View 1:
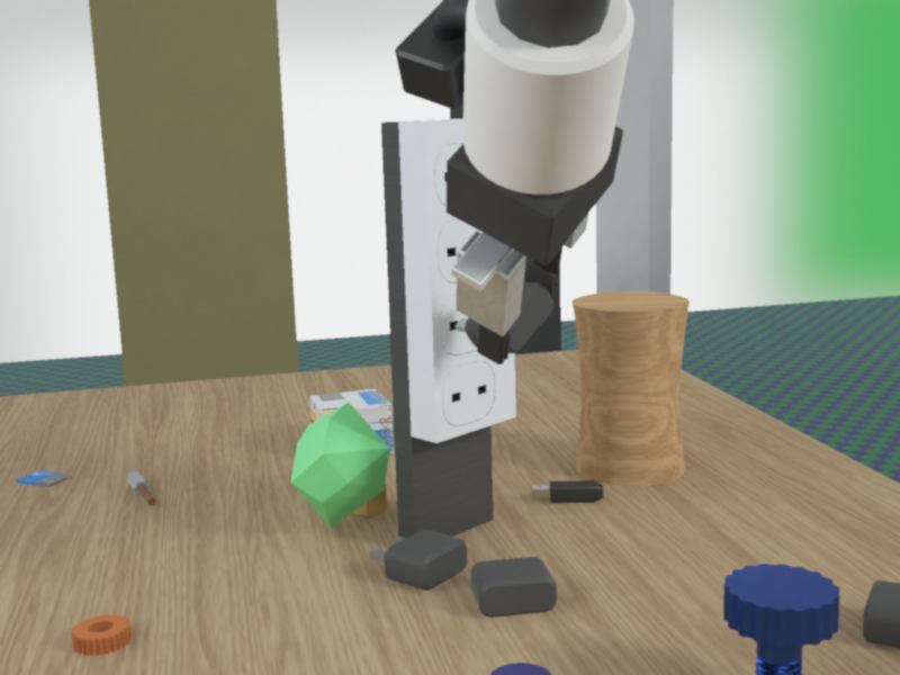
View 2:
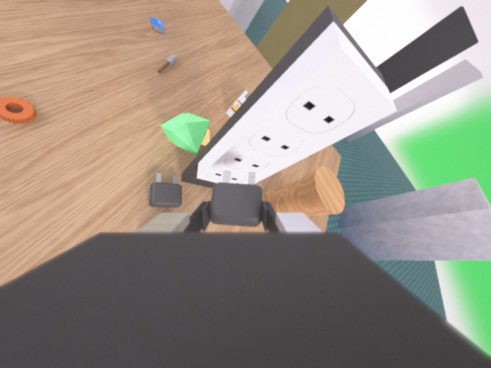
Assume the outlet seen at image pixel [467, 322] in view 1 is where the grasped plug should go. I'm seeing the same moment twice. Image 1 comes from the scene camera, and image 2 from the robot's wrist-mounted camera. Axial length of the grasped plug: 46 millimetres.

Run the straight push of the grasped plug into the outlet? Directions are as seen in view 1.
No. Tilt the grasped plug's rear end 6.9 degrees away from the camera, pivoting on its leading end. Roll it 34.4 degrees clockwise, as seen from its rear end. Shift the grasped plug 6.7 mm down in the image and 18.6 mm away from the camera. Then slide it straight in.
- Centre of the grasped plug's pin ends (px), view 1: (471, 311)
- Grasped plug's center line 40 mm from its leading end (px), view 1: (520, 317)
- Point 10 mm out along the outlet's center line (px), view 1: (479, 324)
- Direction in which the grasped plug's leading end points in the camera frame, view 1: [-0.63, -0.10, 0.77]
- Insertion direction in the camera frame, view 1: [-0.71, -0.12, 0.69]
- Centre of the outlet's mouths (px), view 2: (247, 162)
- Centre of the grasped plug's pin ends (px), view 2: (239, 171)
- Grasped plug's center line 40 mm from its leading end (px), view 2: (235, 215)
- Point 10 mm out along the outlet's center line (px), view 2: (247, 171)
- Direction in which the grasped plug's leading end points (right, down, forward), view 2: [0.07, -0.88, 0.47]
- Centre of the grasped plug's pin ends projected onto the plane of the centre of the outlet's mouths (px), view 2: (239, 153)
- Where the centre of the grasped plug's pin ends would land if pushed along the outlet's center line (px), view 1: (446, 307)
